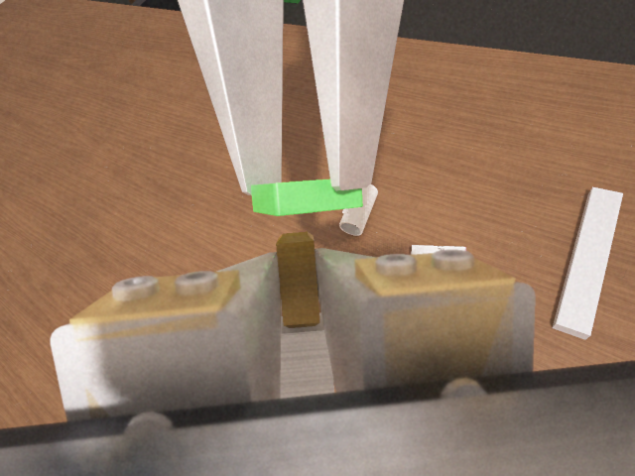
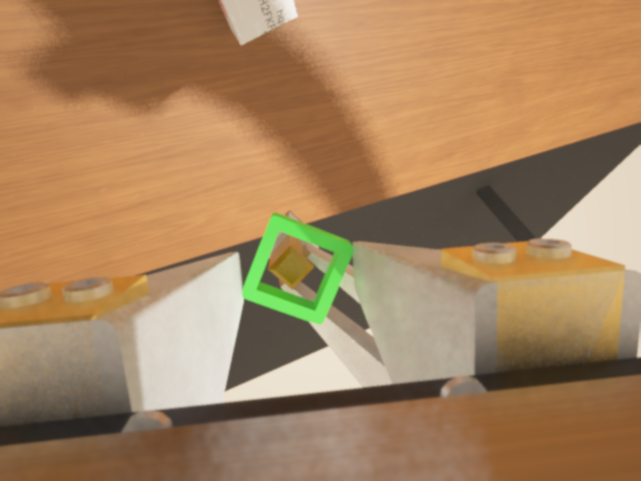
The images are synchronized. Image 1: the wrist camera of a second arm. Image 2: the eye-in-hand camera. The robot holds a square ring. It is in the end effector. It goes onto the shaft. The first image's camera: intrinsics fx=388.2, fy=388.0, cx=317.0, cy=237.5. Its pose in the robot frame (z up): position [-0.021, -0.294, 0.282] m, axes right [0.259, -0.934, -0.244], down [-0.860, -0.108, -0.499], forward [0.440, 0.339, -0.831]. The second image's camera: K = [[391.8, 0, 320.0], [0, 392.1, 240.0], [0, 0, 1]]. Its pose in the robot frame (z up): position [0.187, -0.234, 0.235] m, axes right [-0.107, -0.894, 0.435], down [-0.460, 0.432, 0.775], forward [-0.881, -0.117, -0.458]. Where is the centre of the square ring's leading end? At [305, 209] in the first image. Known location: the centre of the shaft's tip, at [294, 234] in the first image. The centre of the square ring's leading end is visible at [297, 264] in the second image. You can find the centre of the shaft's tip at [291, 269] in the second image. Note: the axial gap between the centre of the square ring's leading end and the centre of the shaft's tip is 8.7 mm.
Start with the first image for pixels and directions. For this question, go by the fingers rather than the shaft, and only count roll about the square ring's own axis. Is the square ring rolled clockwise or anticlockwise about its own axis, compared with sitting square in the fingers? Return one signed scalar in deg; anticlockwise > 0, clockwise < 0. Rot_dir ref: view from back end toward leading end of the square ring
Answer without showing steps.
-26.3
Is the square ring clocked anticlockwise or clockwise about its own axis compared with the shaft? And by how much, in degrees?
anticlockwise, 21.0 deg
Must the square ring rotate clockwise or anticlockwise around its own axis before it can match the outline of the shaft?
clockwise
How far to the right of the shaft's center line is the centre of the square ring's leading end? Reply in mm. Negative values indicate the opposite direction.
4.6
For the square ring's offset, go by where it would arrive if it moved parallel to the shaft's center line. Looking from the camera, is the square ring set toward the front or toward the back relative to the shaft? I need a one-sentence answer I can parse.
It is set toward the back.
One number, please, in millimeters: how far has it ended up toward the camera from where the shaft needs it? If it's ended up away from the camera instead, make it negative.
-1.1 mm
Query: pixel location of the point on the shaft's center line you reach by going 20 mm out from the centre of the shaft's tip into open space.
[290, 179]
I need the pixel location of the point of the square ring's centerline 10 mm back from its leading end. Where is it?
[303, 182]
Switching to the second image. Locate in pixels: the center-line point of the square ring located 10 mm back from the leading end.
[297, 271]
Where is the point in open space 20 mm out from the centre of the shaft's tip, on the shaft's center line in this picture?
[291, 283]
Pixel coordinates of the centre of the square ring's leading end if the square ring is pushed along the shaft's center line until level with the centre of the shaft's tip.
[296, 259]
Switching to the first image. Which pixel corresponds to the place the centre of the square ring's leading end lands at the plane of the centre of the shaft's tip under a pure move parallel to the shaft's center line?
[307, 232]
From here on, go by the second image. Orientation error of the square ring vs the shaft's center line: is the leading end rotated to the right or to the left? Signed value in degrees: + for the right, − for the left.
0.0
